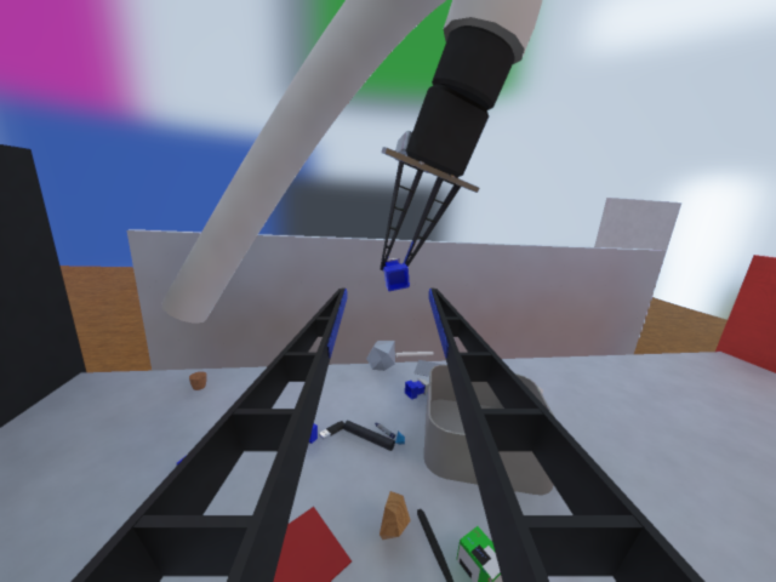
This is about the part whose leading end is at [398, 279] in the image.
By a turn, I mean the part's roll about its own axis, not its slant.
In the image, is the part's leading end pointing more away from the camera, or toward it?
Toward
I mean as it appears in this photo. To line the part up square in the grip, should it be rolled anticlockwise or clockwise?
Clockwise
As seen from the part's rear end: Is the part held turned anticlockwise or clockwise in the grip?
Clockwise
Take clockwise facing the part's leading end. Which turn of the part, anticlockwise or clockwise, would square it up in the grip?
Clockwise
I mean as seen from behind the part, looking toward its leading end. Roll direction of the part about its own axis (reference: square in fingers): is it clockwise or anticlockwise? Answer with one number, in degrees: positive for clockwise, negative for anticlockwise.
+28
